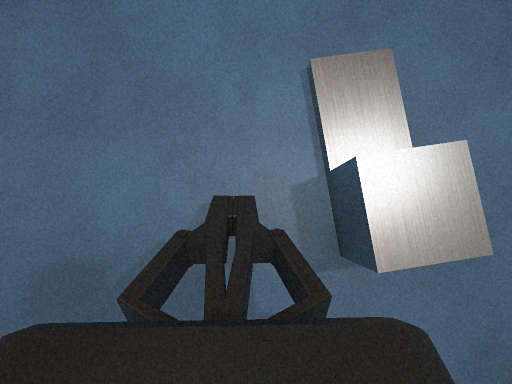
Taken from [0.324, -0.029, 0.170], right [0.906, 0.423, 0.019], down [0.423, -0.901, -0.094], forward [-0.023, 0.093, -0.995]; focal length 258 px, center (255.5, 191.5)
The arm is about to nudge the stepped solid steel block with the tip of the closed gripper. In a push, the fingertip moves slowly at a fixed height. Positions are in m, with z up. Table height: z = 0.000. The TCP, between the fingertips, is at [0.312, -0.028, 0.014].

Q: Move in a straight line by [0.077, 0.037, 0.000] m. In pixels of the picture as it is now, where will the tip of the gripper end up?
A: [374, 205]

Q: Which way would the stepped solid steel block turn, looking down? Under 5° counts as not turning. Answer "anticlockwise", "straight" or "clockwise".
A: anticlockwise
